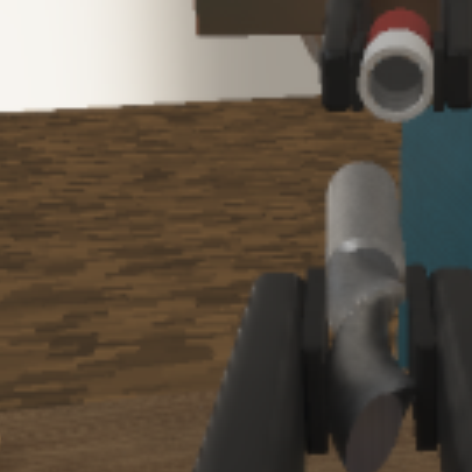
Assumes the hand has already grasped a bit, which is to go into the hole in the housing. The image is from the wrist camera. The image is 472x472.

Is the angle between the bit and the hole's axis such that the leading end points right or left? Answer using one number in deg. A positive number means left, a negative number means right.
3
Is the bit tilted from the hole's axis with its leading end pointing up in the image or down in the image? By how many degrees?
2° up
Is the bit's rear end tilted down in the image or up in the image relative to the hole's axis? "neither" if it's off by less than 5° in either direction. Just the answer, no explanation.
neither
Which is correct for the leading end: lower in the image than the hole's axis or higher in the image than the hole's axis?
Lower
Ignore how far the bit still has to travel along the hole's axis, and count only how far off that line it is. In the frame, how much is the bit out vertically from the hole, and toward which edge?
4.1 mm, toward the bottom edge
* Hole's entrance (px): (396, 84)
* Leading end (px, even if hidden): (362, 192)
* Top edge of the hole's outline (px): (396, 56)
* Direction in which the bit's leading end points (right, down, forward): [-0.03, -0.41, 0.91]
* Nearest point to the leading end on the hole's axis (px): (388, 168)
